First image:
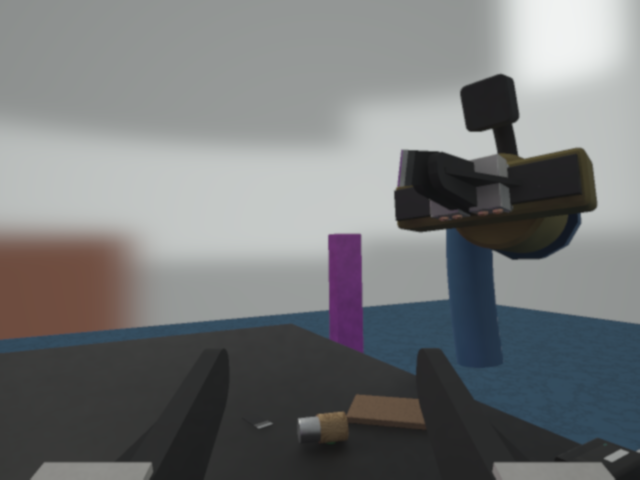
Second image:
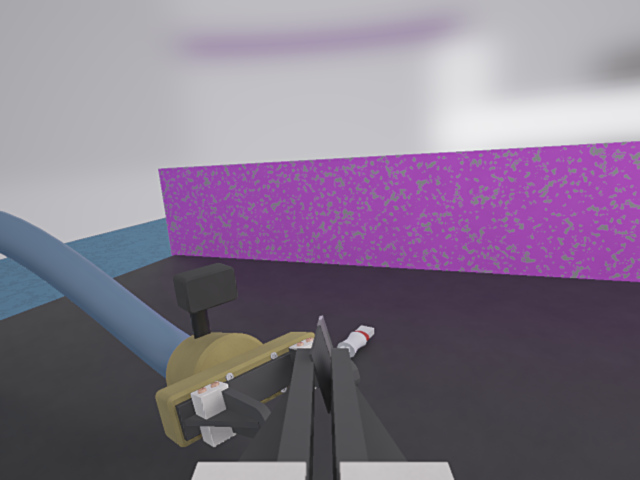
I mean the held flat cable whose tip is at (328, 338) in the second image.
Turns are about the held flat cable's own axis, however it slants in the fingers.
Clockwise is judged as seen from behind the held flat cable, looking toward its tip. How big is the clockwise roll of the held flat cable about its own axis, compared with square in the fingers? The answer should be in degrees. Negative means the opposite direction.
-18
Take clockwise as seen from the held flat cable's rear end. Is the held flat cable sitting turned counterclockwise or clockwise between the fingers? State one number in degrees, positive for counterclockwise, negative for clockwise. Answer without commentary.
18
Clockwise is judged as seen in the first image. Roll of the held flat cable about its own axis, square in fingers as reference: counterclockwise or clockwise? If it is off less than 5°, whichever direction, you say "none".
clockwise
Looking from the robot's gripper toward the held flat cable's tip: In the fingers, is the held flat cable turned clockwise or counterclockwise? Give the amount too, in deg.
18° counterclockwise
